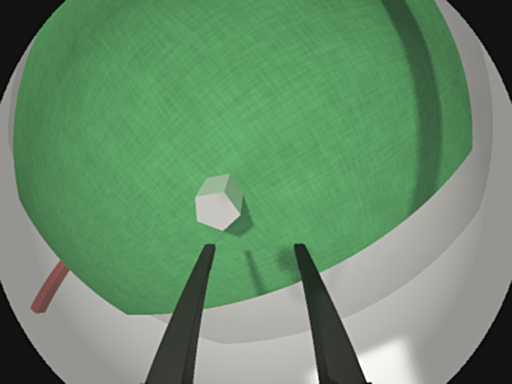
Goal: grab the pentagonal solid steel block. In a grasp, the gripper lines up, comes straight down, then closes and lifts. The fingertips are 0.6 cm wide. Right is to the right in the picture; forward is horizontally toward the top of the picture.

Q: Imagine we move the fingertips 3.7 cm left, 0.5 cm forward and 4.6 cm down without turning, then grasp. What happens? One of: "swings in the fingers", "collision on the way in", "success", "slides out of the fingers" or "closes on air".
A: success

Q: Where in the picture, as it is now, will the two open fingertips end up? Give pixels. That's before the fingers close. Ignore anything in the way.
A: (188, 208) and (248, 208)

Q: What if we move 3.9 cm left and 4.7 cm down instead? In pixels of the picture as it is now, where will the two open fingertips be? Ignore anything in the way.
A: (187, 211) and (246, 212)

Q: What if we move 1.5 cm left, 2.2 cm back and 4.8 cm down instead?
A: (213, 227) and (269, 228)

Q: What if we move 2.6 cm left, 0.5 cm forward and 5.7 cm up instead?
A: (158, 302) and (264, 314)

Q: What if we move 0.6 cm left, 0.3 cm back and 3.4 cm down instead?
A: (216, 221) and (281, 221)

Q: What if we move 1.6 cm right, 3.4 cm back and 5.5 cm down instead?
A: (241, 232) and (294, 231)

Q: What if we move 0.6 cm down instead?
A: (216, 240) and (292, 240)

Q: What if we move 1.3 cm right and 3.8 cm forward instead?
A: (227, 205) and (320, 204)
